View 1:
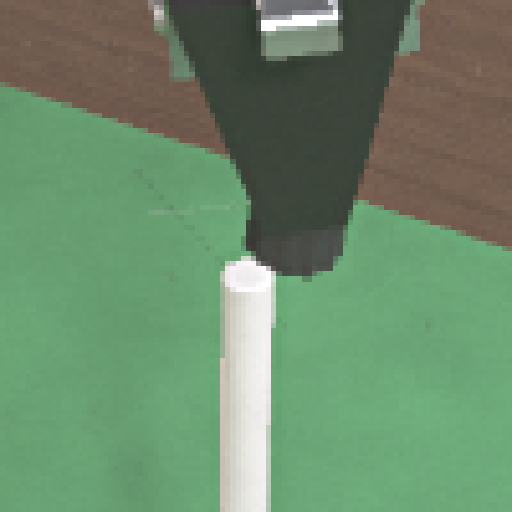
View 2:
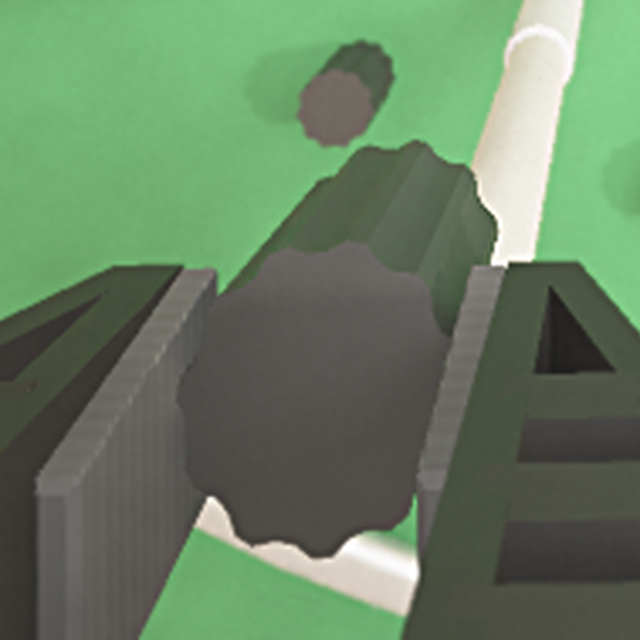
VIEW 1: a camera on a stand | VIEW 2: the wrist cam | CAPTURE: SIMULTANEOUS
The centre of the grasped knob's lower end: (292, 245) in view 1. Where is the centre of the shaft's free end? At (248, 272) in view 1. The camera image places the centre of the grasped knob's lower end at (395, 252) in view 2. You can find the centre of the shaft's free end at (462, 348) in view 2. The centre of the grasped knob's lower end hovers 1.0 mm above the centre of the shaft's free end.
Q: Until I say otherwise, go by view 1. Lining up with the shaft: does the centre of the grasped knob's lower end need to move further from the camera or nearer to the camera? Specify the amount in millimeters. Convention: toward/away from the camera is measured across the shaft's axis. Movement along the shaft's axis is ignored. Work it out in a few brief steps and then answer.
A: View 1: leading end at (292, 245), shaft at (248, 272)
View 2: leading end at (395, 252), shaft at (462, 348)
Let g be the gap along the axis, d the offset away from view 1's camera, and s the offset to the right in view 1
s ≈ 6.7 mm
In view 1 it looks 4.4 mm out along the axis: 0.76 g + 0.65 d - 0.01 s = 4.4
In view 2 it looks -6.6 mm across the axis (right is positive): -0.99 d - 0.15 s = -6.6
Solving: g = 1.0 mm, d = 5.7 mm
=> Nearer, 5.7 mm
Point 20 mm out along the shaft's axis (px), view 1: (250, 170)
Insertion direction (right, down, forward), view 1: [0.04, 0.84, 0.54]
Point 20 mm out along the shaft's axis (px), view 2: (406, 564)
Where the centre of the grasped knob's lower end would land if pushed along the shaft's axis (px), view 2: (398, 245)
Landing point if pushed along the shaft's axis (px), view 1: (292, 250)

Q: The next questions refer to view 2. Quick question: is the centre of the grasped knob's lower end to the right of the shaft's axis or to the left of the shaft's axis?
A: Left
